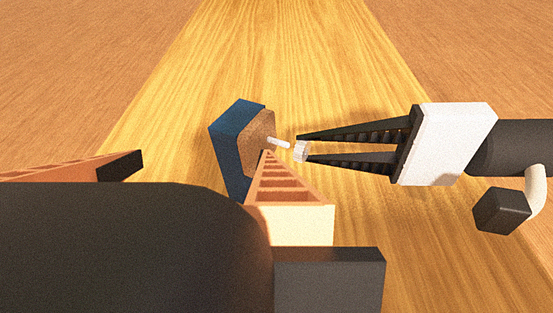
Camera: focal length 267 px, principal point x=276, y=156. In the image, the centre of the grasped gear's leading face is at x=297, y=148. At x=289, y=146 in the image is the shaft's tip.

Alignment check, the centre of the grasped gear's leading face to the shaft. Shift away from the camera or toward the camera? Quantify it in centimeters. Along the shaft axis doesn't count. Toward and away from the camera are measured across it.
Can't tell exactly from this view: somewhere between 1.00 cm toward and 0.40 cm away. I'd look again from closer, or from another side.
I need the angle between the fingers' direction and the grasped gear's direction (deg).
25.0
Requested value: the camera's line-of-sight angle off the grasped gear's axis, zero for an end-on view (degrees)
72.6
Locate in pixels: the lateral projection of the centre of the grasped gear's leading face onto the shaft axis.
x=297, y=148
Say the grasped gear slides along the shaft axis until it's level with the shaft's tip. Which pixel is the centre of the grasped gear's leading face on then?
x=289, y=145
